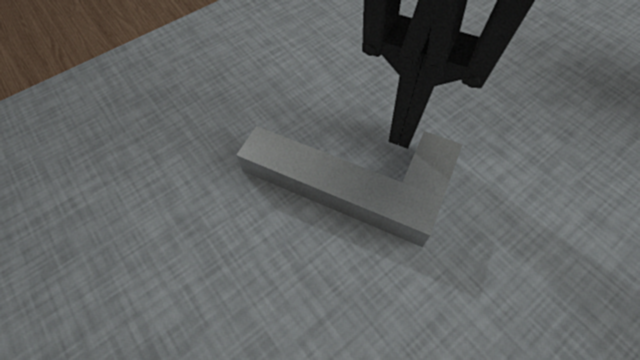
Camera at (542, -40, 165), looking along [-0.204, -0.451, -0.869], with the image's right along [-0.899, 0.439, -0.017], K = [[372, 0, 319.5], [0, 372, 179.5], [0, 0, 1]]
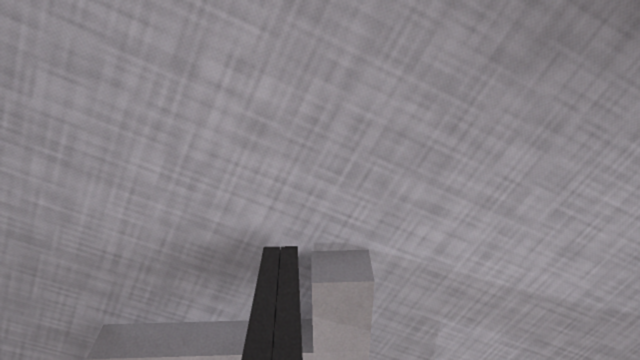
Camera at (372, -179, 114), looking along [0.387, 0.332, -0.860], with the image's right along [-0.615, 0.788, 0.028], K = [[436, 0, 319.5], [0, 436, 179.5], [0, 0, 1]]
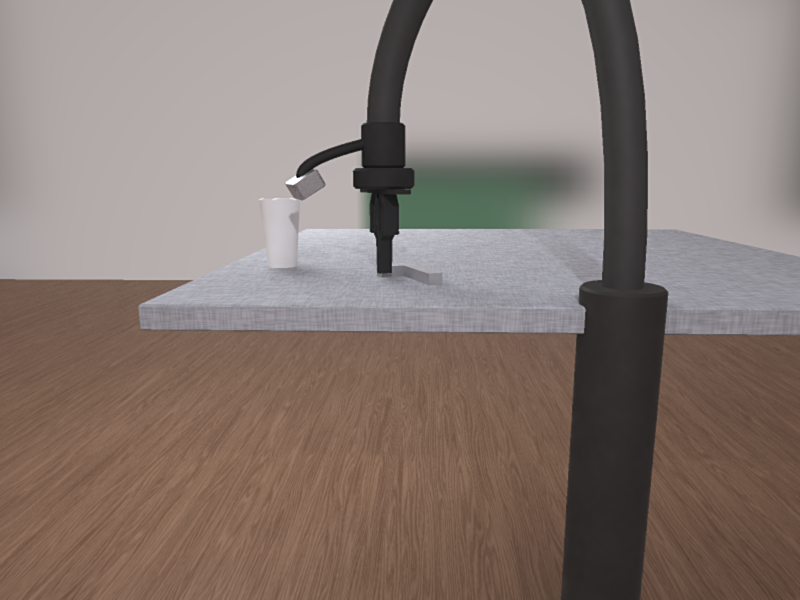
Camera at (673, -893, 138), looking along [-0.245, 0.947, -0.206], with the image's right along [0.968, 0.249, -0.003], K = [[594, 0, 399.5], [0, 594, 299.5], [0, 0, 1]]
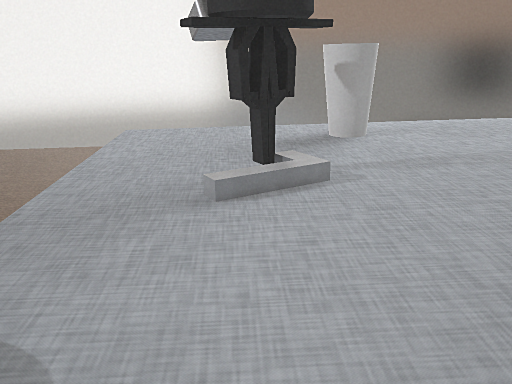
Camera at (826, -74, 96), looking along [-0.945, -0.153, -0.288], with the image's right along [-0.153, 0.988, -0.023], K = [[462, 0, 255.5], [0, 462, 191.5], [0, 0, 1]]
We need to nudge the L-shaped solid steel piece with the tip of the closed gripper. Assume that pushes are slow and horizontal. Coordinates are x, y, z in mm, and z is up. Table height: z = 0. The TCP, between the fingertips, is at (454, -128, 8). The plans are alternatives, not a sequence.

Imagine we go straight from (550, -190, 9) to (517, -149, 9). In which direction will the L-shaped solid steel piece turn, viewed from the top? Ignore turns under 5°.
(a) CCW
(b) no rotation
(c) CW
b

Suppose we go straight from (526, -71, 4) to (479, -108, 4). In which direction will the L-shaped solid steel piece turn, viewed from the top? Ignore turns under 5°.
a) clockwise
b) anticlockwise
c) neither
b

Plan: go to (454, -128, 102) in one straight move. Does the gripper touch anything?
No.

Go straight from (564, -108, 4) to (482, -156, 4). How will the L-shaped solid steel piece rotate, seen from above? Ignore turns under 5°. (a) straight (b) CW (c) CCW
b

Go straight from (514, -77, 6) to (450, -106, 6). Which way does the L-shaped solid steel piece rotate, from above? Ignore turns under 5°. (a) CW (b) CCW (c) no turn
b

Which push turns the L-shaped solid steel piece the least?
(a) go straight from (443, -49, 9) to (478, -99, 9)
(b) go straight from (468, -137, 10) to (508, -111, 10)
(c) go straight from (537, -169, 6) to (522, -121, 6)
(a)

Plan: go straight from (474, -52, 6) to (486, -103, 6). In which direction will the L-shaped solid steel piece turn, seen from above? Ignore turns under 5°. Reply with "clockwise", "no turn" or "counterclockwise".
no turn

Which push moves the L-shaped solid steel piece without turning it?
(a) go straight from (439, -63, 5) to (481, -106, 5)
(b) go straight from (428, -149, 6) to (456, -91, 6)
(a)

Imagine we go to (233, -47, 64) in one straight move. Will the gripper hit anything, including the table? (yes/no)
yes

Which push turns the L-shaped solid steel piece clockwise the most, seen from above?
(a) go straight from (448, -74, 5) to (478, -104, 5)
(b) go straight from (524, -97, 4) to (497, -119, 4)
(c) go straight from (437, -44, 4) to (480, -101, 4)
(b)

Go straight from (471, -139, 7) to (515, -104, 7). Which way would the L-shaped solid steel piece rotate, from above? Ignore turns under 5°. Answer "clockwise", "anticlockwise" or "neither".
anticlockwise

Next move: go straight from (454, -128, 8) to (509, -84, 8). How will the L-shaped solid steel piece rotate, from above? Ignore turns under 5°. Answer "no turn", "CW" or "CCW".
CW

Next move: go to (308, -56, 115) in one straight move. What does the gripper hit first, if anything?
The L-shaped solid steel piece

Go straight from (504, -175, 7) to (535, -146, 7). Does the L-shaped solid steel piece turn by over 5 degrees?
Yes.
